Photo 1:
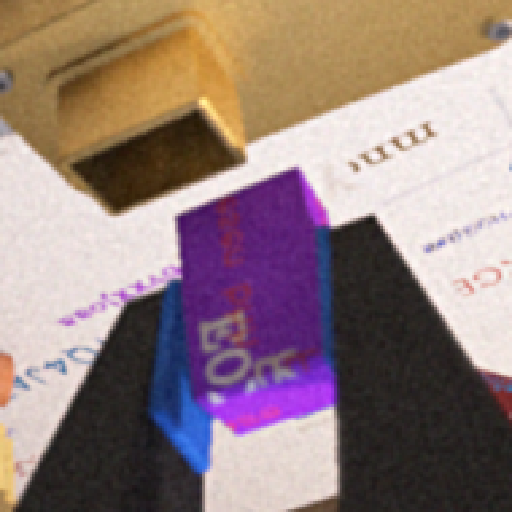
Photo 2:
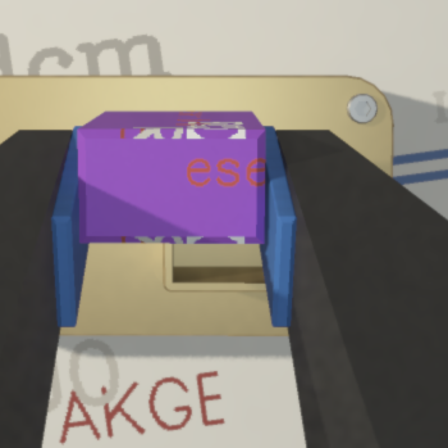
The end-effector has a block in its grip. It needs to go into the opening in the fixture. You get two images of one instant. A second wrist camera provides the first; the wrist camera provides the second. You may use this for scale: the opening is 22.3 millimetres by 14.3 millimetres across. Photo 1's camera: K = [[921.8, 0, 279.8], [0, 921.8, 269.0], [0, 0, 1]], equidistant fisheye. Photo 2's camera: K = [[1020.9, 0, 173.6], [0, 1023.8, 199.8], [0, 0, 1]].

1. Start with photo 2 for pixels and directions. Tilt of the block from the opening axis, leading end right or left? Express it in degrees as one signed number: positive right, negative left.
1
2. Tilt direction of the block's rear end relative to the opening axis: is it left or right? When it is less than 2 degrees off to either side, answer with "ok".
ok
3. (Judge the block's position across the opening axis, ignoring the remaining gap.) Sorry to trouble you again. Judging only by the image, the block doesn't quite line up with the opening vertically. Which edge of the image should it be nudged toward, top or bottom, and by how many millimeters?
Bottom, 12.3 mm
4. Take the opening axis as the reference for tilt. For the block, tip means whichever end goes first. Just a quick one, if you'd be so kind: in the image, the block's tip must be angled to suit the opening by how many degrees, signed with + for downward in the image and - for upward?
+3°
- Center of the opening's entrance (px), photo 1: (154, 163)
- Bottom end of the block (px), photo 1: (251, 208)
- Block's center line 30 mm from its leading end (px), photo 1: (280, 374)
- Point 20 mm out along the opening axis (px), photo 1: (164, 272)
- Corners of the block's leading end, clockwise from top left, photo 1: (181, 211), (293, 166), (319, 206), (212, 248)
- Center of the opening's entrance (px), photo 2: (246, 236)
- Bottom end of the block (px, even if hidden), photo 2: (178, 155)
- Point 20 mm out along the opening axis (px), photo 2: (255, 256)
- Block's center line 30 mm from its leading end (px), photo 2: (172, 183)
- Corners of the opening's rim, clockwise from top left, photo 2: (172, 188), (321, 188), (320, 283), (172, 283)
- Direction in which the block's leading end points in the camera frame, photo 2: [0.03, -0.15, 0.99]
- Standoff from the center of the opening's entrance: 5.2 mm
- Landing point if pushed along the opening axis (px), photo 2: (179, 153)
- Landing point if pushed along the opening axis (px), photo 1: (247, 183)
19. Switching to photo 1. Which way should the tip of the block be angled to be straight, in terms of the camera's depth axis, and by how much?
Toward the camera, 3°
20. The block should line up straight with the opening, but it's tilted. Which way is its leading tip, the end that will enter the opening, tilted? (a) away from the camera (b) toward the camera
a
